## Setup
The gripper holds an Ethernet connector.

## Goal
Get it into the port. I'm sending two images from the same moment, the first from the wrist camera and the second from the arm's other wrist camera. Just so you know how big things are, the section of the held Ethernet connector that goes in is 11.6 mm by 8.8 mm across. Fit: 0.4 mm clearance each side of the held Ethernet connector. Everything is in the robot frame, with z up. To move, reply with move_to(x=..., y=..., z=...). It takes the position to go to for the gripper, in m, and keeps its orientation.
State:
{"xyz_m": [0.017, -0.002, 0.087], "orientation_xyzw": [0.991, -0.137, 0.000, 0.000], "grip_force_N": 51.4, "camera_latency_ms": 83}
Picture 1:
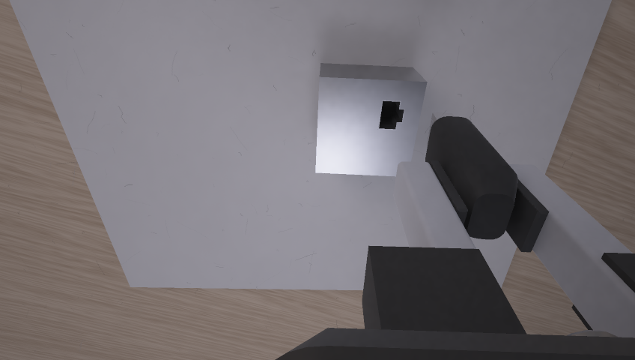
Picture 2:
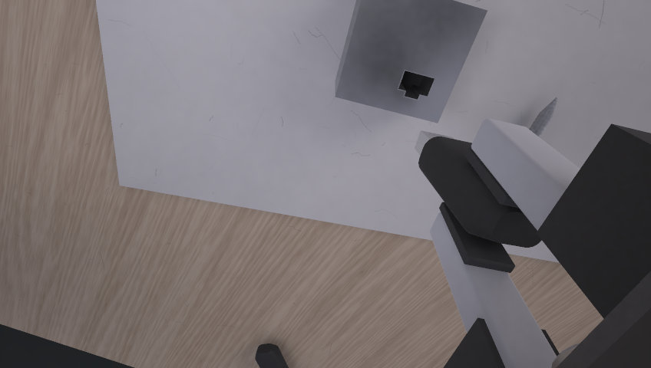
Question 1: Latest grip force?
51.4 N
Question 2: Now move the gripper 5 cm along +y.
move_to(x=0.017, y=0.048, z=0.087)
